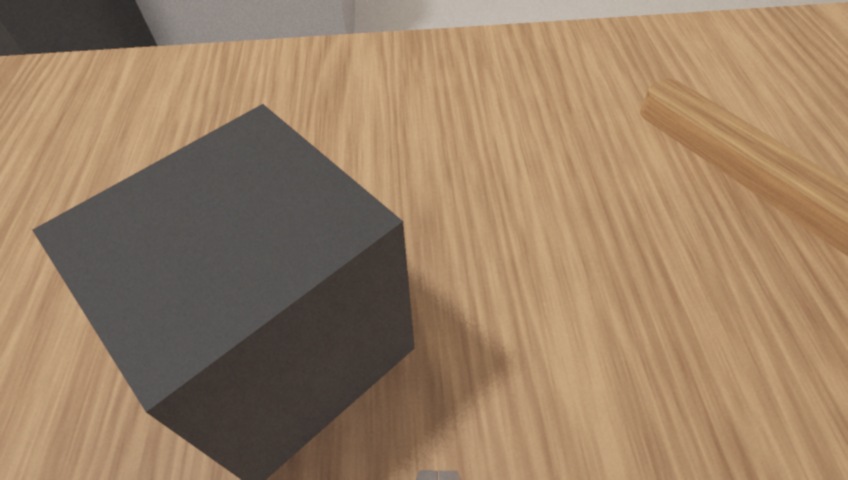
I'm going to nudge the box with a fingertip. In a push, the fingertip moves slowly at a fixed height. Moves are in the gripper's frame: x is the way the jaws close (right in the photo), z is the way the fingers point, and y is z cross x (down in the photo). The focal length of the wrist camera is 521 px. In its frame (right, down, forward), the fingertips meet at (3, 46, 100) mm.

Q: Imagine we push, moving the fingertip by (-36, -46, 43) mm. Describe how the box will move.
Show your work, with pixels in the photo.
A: The push goes from (438, 479) to (300, 220).
In the photo, it goes mostly up.
The center of mass is at (258, 300). Projected to the push's height, it's at (237, 262).
The push's line passes right of the center of mass.
Pushing up, right of the center of mass, turns it counterclockwise.
Answer: It slides, and turns counterclockwise by about 30° (seen from above).
